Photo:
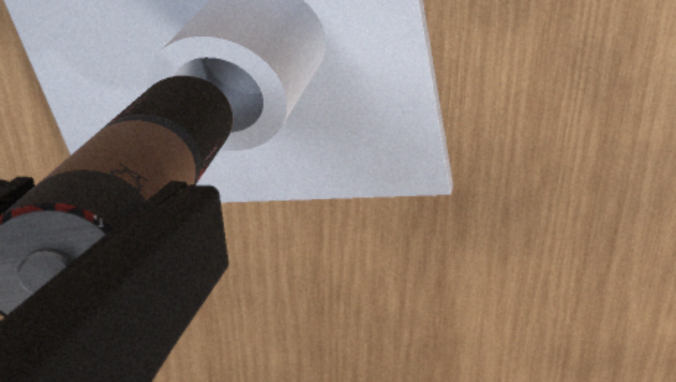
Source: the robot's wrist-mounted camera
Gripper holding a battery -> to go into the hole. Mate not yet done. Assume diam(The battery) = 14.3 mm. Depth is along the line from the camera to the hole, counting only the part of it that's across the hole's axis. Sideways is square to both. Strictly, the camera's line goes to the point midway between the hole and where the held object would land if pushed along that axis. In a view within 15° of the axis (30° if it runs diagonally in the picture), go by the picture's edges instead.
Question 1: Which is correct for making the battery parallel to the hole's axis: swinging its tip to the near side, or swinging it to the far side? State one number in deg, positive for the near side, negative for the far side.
20
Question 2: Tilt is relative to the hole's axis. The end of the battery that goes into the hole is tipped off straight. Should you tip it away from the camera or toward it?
toward
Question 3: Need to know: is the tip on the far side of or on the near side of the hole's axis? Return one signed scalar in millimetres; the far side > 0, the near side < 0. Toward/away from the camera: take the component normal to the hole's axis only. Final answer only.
-2.3
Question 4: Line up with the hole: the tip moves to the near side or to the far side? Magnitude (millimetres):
2.3 mm to the far side
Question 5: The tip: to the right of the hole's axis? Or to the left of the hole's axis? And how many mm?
1.9 mm left
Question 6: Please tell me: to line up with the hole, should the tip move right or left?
Right
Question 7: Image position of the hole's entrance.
[217, 95]
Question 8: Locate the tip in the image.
[185, 117]
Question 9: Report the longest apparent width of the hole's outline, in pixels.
95
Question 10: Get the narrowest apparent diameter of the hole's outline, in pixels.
70
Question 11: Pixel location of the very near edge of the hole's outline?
[240, 67]
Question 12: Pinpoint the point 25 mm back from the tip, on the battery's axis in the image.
[132, 176]
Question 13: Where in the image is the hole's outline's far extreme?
[195, 123]
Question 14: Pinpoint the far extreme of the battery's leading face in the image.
[158, 151]
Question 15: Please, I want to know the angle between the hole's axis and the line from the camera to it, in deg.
40
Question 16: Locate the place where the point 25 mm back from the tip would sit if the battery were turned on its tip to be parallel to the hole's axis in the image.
[100, 222]
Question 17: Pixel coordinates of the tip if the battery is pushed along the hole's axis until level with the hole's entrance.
[214, 81]
